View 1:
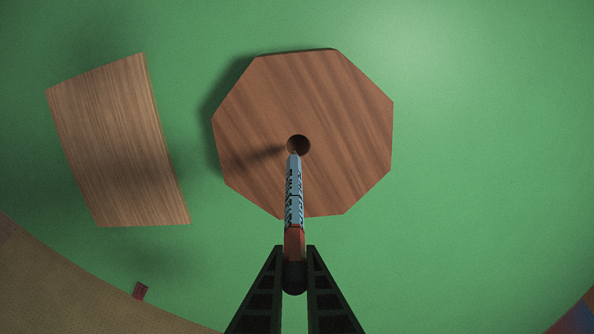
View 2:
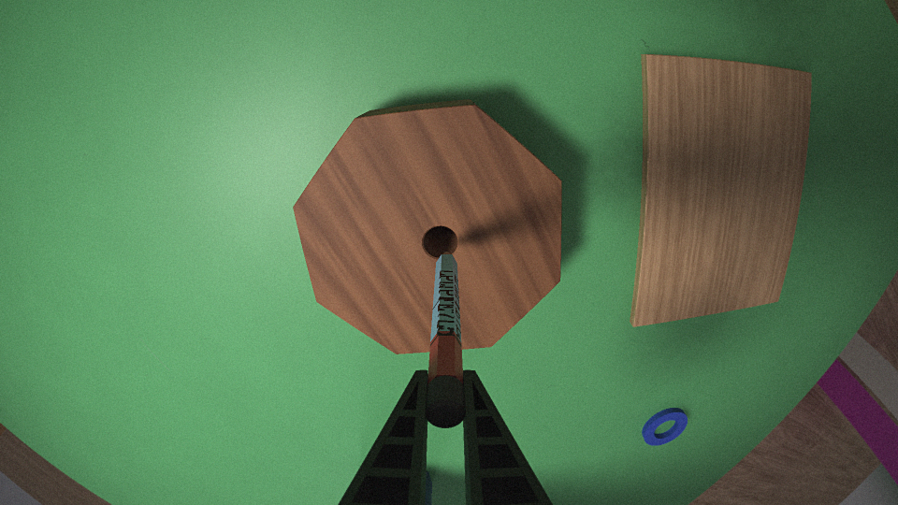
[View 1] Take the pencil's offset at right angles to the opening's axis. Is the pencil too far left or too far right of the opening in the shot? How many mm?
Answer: Left, 3.0 mm
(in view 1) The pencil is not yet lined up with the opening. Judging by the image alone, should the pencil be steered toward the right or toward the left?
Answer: Toward the right
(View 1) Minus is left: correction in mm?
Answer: 3.0 mm
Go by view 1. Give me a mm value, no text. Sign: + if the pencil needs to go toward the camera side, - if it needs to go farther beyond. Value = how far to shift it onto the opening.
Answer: -0.9
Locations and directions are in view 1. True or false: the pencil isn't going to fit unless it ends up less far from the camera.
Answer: False
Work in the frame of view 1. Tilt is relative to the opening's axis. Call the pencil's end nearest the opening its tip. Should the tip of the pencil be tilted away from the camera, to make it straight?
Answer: Yes
